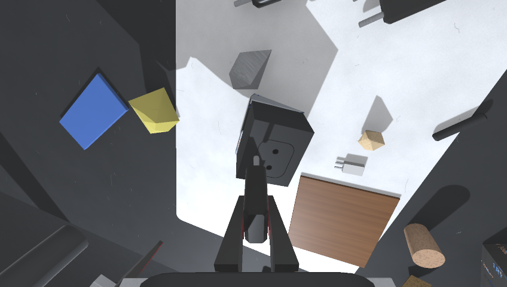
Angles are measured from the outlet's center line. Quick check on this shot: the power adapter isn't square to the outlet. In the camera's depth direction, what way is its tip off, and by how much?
Toward the camera, 1.9°

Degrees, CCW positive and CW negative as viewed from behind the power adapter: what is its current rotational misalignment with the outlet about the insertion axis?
16.4°

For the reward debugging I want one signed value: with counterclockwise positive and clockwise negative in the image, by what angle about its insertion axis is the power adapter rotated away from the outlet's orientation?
16.4°

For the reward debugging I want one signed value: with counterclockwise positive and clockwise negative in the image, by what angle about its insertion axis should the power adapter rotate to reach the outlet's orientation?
-16.4°

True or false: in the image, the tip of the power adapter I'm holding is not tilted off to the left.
True

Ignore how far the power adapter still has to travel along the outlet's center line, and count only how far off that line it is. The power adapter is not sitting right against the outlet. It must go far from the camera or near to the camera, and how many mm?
Far from the camera, by 9 mm.

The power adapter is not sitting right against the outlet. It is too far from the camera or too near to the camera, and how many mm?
Too near to the camera, by 9 mm.

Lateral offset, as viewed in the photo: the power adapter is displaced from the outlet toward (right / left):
Left
